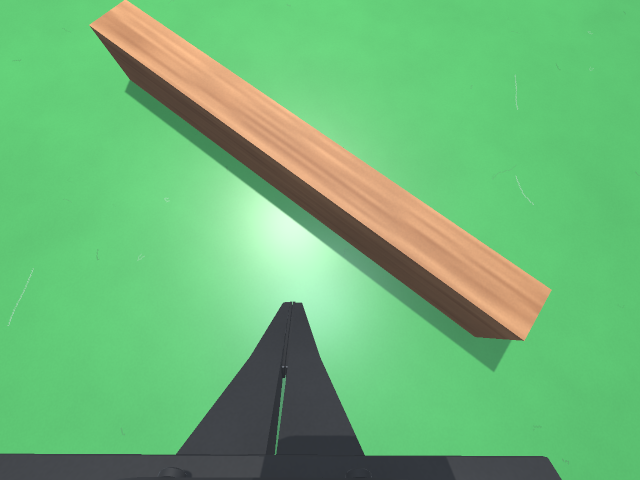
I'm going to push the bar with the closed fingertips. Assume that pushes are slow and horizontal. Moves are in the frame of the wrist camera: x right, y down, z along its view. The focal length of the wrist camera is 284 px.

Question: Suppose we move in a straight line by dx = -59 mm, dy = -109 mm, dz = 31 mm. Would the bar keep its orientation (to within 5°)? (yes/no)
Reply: no

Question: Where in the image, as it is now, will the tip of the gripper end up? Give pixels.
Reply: [180, 74]

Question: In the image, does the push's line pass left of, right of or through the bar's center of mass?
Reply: Left of it

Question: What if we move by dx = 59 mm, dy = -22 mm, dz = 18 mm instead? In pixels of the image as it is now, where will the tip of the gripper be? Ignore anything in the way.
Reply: [426, 249]

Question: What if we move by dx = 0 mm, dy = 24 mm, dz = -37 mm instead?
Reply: [279, 431]
